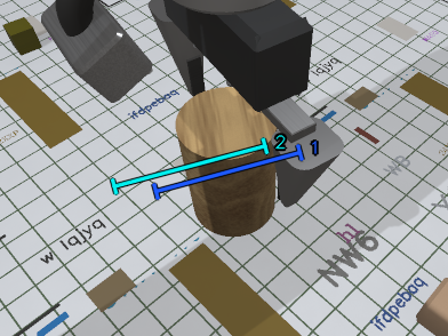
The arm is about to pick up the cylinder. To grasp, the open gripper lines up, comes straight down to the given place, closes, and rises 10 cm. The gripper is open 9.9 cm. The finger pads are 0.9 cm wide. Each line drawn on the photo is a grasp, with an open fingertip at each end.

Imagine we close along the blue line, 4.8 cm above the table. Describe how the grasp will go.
It's held firmly, and lifts cleanly.
